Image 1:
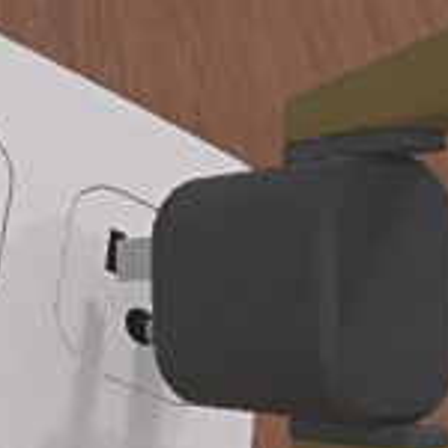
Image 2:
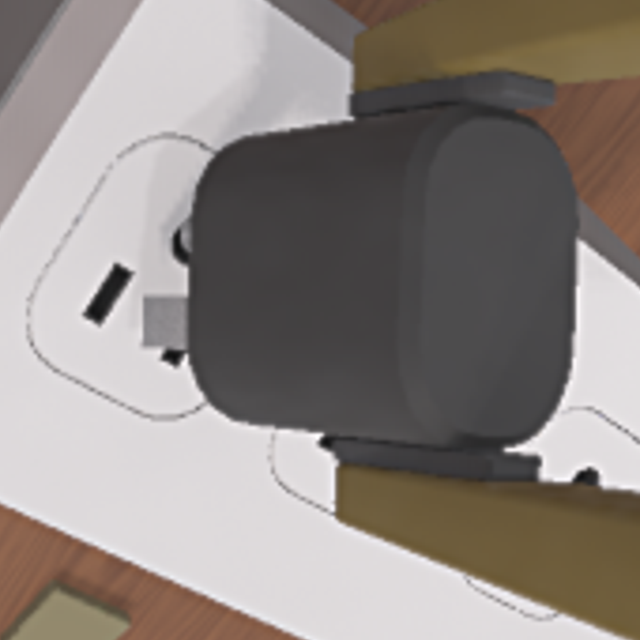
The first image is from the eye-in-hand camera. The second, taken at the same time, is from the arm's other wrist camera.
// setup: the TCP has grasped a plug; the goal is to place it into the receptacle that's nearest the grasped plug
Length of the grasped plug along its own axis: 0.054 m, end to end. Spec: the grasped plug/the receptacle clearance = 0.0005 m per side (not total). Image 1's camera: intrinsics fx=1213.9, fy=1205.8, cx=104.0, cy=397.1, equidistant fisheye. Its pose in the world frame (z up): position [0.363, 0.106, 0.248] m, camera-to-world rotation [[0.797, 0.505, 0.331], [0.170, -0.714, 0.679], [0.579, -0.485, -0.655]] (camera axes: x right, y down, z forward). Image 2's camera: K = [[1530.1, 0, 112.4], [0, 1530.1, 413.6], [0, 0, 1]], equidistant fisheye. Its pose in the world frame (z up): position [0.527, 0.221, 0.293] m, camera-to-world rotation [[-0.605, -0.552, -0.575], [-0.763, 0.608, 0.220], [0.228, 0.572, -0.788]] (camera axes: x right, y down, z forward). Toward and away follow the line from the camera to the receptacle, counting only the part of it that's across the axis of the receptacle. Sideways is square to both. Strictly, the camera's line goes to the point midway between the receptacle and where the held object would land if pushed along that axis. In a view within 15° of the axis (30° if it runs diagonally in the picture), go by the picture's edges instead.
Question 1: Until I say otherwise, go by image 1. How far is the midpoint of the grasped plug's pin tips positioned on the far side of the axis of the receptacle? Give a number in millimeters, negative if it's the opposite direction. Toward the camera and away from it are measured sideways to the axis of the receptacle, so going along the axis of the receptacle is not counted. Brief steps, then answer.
Image 1: tip at [155, 293], receptacle at [145, 294]
Image 2: tip at [192, 282], receptacle at [169, 282]
Let g be the gap along the axis, d the offset away from image 1's camera, and s the offset downward in image 1
s ≈ 0.8 mm
In image 1 it looks 1.5 mm out along the axis: 0.69 g + 0.72 d = 1.5
In image 2 it looks 2.2 mm out along the axis: 0.5 g - 0.5 d - 0.7 s = 2.2
Solving: g = 3.9 mm, d = -1.6 mm
Answer: -1.6
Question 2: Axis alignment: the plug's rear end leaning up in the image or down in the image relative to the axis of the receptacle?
down
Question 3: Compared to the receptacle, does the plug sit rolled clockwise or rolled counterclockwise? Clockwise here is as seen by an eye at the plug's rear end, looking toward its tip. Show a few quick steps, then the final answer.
Across its tip, its midline runs from [154, 240] to [157, 346]
Matched to the receptacle, that would run from [171, 244] to [139, 342]
So it's rolled about 23° counterclockwise
Answer: counterclockwise
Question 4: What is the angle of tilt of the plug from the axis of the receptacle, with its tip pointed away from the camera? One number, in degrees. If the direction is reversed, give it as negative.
+15
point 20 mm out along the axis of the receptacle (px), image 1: [226, 245]
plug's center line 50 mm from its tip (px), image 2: [477, 277]
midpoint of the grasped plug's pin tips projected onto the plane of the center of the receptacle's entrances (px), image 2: [179, 272]
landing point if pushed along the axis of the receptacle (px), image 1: [141, 302]
